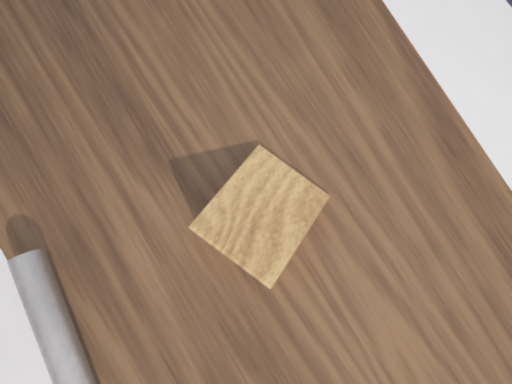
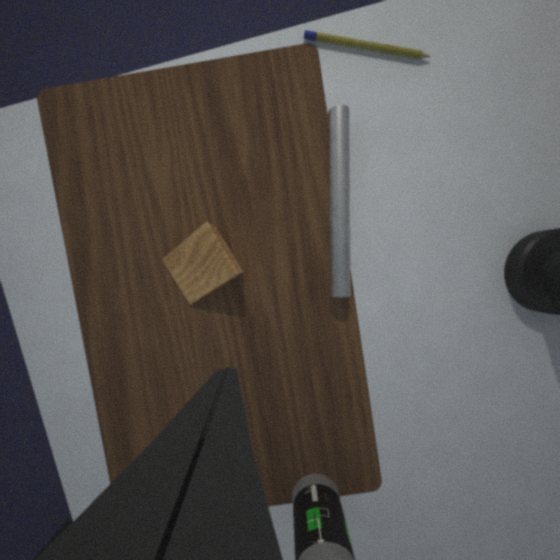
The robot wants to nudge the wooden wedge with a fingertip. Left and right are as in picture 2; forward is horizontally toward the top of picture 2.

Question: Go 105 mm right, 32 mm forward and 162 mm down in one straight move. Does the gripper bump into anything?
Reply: No.
